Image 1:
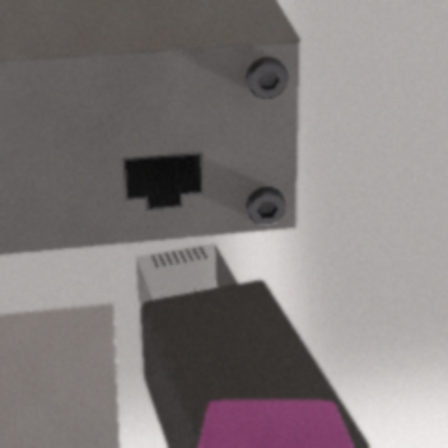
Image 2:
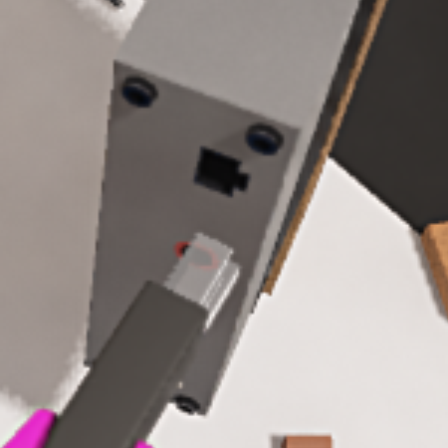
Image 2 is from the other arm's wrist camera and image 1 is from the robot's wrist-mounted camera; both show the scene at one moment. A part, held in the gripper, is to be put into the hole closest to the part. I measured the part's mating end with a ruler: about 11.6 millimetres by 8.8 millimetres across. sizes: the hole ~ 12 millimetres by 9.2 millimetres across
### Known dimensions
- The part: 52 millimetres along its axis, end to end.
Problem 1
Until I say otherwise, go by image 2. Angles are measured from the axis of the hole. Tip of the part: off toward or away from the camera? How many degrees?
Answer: Away, 8.2°
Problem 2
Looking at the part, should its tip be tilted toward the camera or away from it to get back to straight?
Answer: toward
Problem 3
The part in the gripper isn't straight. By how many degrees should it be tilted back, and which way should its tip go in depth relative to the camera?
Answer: 8.2°, tip toward the camera
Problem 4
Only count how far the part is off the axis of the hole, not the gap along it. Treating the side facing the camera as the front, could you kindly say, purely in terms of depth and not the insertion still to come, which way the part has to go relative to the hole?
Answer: Toward the back
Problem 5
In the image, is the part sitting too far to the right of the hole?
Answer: Yes
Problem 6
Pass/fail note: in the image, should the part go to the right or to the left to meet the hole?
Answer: To the left
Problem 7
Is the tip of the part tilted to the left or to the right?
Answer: The tip is tilted to the right.
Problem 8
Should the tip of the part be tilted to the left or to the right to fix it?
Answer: The tip should be tilted to the left.
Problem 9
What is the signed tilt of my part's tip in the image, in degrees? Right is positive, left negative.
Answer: 6.0°
